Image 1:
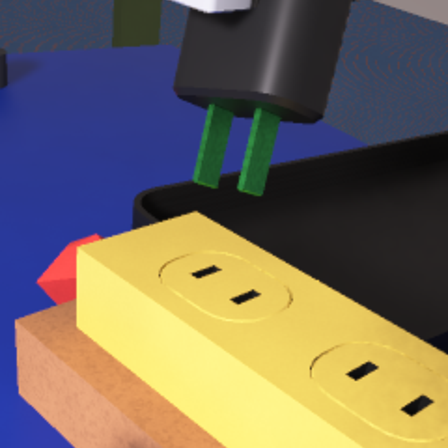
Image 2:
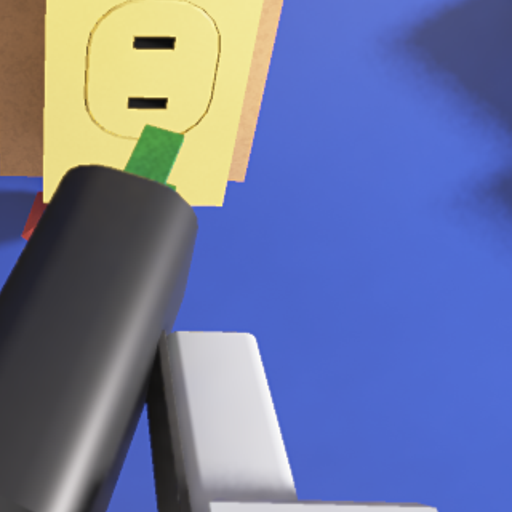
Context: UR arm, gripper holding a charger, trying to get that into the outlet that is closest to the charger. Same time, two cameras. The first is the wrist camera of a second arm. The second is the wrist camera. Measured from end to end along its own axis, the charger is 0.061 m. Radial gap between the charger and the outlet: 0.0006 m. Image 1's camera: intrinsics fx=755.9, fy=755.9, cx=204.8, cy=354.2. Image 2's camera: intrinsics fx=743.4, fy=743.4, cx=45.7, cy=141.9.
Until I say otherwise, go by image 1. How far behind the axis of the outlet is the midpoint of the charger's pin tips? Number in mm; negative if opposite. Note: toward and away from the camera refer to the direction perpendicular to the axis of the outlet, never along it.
2.1
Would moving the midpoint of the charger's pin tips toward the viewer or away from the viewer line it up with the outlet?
toward
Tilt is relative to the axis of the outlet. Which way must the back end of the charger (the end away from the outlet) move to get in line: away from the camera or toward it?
Toward it
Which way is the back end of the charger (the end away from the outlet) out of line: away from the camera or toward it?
Away from the camera
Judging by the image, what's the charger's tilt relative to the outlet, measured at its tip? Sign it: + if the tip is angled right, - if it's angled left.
-5.4°
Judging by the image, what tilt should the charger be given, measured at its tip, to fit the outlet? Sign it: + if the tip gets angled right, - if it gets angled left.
5.4°
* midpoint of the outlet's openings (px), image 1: (225, 284)
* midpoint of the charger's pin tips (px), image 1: (226, 189)
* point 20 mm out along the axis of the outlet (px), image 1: (237, 200)
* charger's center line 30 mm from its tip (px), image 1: (260, 39)
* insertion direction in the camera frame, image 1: [-0.10, 0.81, 0.58]
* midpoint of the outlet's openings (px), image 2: (150, 73)
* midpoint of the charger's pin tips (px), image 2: (162, 157)
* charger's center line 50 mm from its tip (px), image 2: (33, 448)
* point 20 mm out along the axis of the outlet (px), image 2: (162, 137)
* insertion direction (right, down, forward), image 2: [0.02, -0.58, 0.81]
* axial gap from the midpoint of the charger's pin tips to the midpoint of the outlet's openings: 21.1 mm
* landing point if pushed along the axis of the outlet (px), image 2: (149, 89)
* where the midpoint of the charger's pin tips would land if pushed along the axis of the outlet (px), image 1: (215, 278)
